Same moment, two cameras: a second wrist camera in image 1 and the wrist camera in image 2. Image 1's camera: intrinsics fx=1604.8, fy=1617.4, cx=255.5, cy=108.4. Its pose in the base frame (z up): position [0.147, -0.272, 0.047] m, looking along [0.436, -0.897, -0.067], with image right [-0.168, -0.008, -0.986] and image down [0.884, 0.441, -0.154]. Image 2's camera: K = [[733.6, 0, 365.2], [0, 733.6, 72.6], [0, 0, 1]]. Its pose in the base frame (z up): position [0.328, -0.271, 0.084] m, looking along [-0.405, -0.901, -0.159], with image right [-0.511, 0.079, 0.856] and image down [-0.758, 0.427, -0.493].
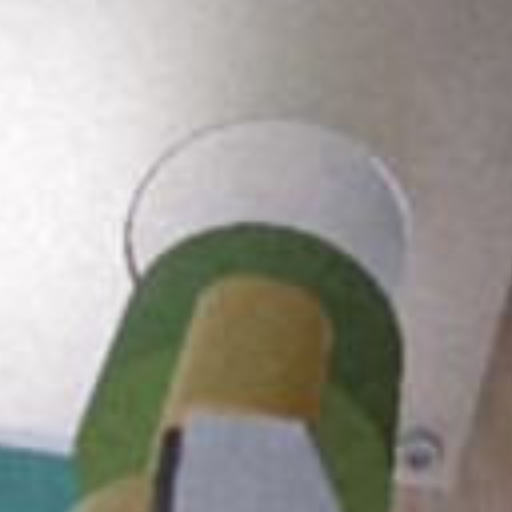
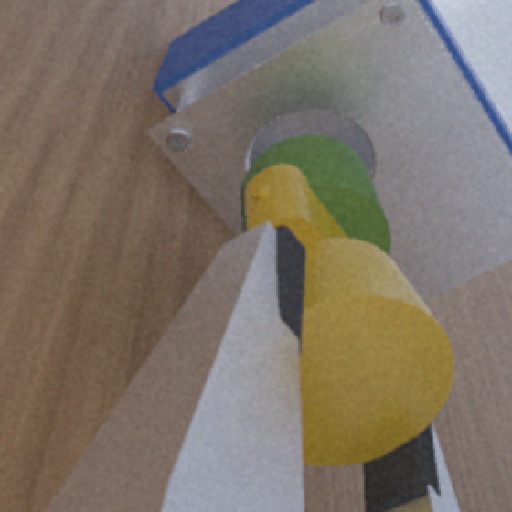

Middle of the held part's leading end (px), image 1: [263, 341]
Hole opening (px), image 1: [268, 247]
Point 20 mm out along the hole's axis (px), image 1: [268, 348]
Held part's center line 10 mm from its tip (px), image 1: [250, 395]
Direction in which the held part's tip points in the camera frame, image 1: [0.13, -0.42, 0.90]
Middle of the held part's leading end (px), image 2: [305, 189]
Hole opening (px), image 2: [311, 165]
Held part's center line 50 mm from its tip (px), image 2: [338, 335]
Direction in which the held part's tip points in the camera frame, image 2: [-0.19, -0.36, 0.91]
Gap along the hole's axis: 1.45 cm
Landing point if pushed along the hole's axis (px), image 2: [305, 157]
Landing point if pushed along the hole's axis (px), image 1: [263, 269]
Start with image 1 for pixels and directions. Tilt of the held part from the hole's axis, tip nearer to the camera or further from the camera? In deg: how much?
Further, 1.4°
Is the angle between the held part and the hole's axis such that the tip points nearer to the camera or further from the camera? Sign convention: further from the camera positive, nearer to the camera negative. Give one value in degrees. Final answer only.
1.4
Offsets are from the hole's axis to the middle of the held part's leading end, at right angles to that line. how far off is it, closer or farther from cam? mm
farther, 2.9 mm
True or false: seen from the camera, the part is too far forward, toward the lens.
False
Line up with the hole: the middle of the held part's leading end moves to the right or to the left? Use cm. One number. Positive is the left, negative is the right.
-0.05
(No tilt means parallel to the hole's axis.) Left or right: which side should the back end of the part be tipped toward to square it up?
Right
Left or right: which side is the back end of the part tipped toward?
Left
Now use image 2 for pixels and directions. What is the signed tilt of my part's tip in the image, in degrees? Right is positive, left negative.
-6.3°
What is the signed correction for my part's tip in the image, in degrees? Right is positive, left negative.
6.3°
